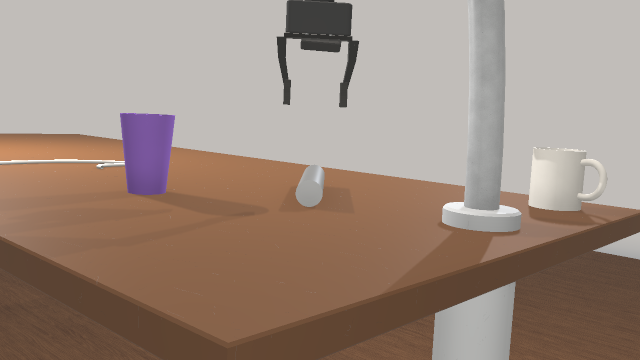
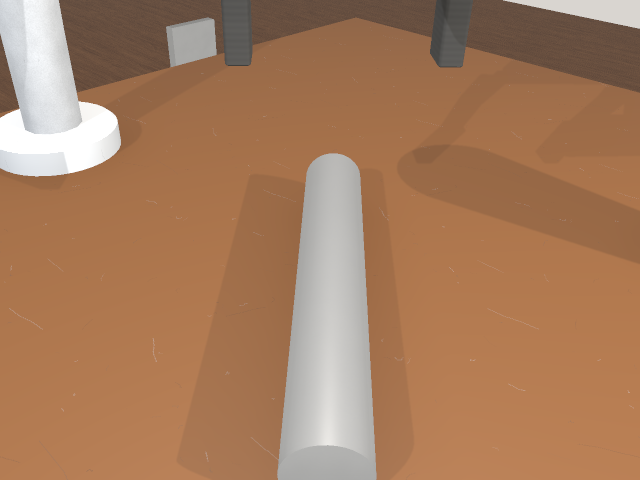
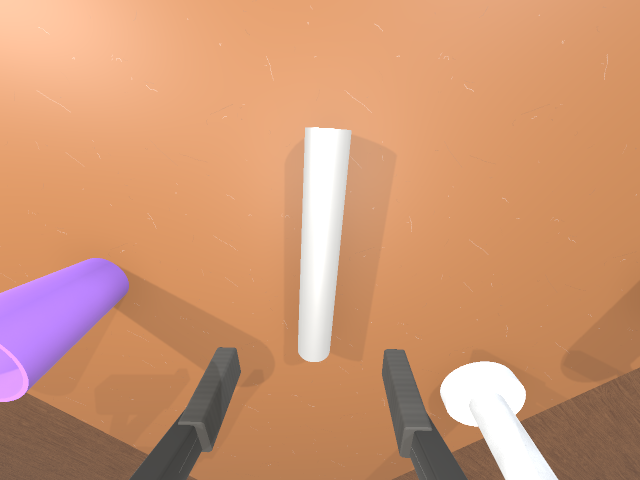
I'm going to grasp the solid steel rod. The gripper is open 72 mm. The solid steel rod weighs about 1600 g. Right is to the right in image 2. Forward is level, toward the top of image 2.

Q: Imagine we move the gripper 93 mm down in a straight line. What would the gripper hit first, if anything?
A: Nothing
